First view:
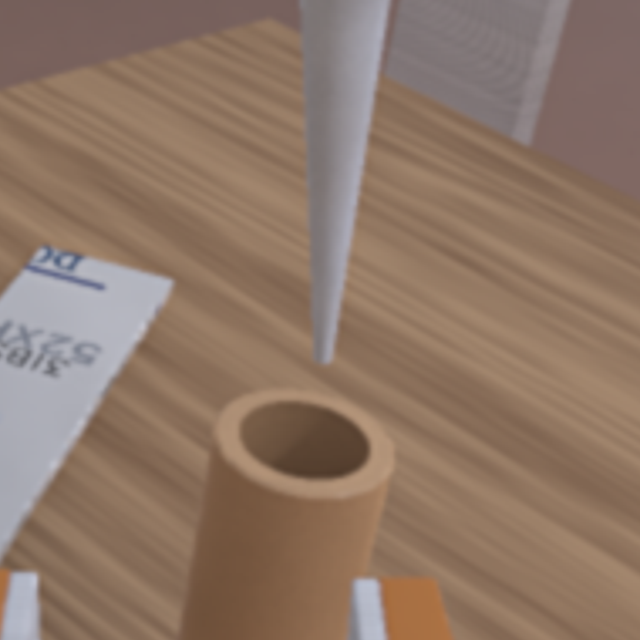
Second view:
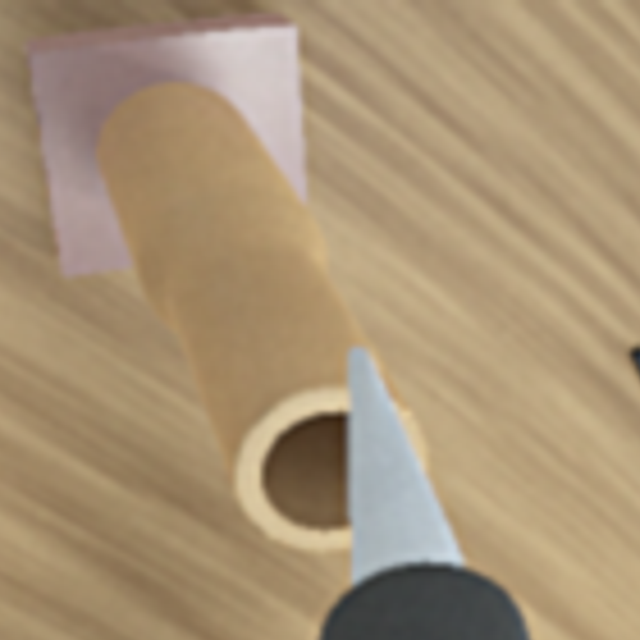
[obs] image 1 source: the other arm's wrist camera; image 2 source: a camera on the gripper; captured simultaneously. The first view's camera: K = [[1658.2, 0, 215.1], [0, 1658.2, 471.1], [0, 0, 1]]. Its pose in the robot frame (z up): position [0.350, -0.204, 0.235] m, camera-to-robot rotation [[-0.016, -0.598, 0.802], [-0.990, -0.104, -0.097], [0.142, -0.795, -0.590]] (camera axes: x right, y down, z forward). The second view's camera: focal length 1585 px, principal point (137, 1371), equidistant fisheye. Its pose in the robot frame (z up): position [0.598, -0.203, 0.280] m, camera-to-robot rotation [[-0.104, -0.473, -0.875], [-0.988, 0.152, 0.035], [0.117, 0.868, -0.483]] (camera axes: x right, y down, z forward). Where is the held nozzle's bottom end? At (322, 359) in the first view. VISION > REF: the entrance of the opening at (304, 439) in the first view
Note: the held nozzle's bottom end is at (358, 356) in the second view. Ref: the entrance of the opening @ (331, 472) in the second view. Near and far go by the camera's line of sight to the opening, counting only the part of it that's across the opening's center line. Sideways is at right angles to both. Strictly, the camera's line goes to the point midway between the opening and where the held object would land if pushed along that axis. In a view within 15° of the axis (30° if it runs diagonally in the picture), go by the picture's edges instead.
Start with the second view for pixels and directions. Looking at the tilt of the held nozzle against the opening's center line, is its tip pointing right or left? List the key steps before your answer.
Tip at (358, 356)
50 mm back along its center line: (416, 613)
If it were straight, that would be at (495, 612)
The difference has a component of 72.9 px left
At about 12.37 px/mm, that's 72.9 / 12.37 = 5.9 mm
Its rear end leans asin(5.9 / 50) = 7° that way, so its tip points right
=> right
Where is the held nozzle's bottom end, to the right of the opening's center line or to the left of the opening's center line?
right
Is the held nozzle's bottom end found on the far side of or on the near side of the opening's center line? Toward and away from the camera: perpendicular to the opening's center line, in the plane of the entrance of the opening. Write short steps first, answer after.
The second view: tip at (358, 356), opening at (331, 472)
The first view: tip at (322, 359), opening at (304, 439)
Let g be the gap along the axis, d the offset away from the second view's camera, and s the offset to the right in the second view
s ≈ 8.2 mm
In the second view it looks -10.6 mm out along the axis: 0.52 g + 0.85 d - 0.04 s = -10.6
In the first view it looks 10.2 mm out along the axis: 0.82 g - 0.48 d + 0.3 s = 10.2
Solving: g = 1.7 mm, d = -13.2 mm
=> near side
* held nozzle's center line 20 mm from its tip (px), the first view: (331, 215)
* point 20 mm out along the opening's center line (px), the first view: (336, 293)
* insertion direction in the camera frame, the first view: [-0.14, 0.80, 0.59]
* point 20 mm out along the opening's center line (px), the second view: (373, 564)
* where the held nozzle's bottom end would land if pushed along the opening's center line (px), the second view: (354, 349)
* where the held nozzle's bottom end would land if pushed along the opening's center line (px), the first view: (320, 371)
